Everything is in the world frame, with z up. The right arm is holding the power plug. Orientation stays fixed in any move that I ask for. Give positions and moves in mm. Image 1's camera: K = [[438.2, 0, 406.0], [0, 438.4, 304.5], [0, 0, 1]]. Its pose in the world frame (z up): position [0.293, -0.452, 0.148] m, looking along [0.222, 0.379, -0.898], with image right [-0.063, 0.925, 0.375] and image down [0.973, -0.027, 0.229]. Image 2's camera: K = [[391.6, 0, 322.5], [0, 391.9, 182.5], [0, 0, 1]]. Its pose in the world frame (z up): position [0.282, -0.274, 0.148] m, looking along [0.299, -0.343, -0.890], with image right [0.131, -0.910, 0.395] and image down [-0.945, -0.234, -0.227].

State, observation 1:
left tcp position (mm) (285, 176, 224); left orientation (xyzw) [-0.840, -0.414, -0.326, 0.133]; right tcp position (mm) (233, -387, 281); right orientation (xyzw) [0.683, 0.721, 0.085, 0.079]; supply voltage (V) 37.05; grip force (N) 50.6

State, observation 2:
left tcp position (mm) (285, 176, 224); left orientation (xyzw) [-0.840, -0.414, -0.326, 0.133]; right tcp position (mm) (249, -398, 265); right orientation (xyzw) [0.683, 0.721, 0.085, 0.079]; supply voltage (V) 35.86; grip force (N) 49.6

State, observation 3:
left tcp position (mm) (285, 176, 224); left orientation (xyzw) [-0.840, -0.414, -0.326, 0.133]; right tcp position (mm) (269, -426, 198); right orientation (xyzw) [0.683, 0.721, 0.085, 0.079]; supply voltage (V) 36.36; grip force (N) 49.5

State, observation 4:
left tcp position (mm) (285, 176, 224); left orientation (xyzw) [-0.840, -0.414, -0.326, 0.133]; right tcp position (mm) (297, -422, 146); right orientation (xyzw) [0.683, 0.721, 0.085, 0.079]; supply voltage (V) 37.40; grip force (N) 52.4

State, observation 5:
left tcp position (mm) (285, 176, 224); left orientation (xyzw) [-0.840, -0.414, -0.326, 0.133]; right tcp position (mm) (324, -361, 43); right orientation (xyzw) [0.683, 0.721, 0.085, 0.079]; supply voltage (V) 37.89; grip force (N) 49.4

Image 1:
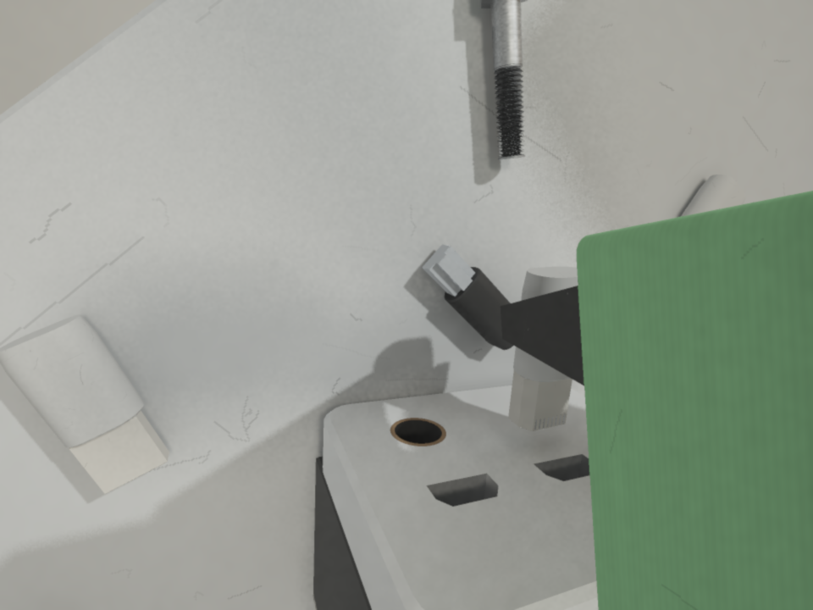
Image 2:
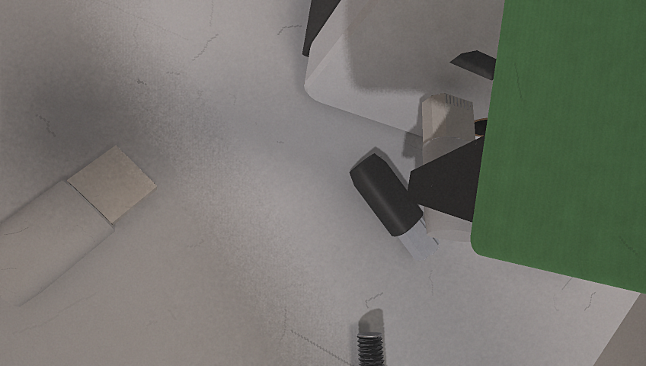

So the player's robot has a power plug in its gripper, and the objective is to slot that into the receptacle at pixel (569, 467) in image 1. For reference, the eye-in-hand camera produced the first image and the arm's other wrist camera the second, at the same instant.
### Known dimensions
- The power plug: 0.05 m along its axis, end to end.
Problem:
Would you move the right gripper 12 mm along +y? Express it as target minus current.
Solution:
(0, 12, 0)
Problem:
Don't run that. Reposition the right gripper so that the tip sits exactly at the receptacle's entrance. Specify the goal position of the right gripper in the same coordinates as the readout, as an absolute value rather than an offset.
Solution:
(332, -361, 58)
